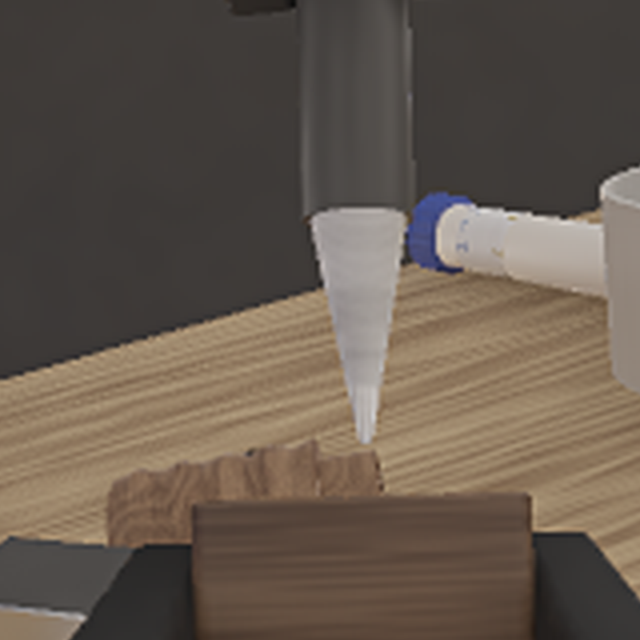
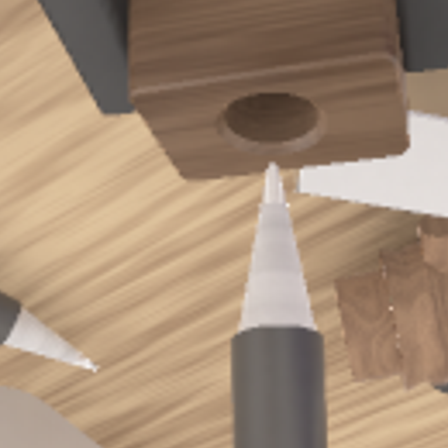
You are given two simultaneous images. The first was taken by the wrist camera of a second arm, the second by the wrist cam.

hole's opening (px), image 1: [367, 495]
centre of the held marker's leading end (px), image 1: [365, 443]
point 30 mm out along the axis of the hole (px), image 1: [360, 268]
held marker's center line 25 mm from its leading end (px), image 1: [359, 253]
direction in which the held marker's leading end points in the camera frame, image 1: [0.03, 1.00, 0.02]
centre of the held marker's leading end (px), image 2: [272, 166]
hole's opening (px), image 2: [271, 125]
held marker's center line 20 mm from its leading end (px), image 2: [276, 284]
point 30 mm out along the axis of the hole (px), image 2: [276, 302]
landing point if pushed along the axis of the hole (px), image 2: [271, 125]
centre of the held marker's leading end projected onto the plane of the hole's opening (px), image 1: [367, 495]
